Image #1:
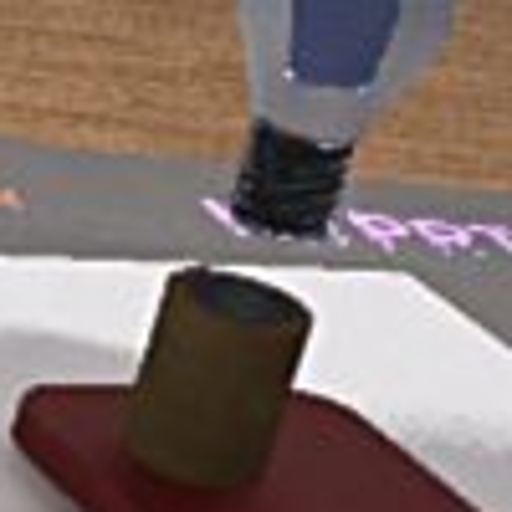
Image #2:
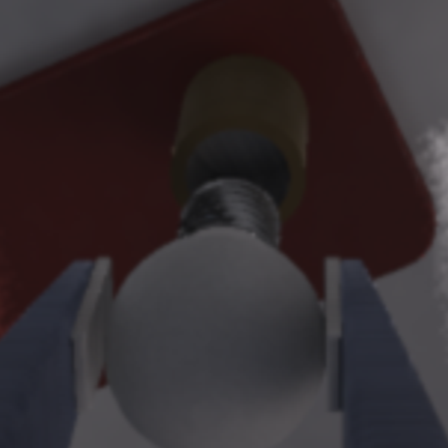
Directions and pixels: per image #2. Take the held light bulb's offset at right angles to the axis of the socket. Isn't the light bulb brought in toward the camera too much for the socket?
No
